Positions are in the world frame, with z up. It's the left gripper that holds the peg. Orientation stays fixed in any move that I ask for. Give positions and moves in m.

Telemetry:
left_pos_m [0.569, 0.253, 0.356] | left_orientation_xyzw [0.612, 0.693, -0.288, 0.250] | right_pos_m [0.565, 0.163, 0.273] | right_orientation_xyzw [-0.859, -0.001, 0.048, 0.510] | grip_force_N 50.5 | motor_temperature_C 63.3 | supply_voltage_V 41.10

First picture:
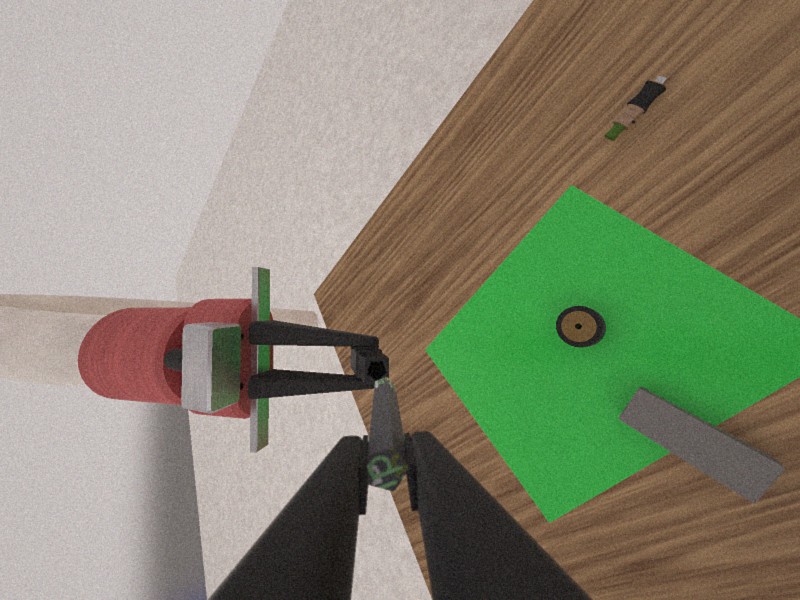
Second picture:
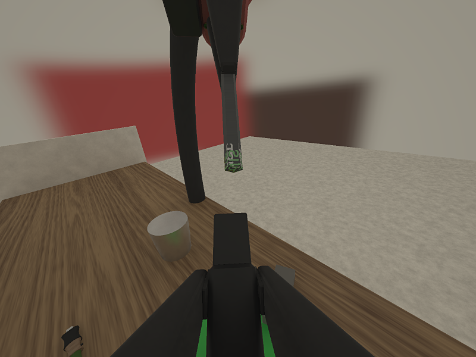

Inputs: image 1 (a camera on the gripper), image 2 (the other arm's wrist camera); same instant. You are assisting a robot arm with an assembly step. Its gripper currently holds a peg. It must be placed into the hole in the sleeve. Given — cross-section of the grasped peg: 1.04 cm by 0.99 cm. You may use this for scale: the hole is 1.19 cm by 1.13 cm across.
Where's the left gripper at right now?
[0.569, 0.253, 0.356]
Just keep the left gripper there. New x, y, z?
[0.569, 0.253, 0.356]
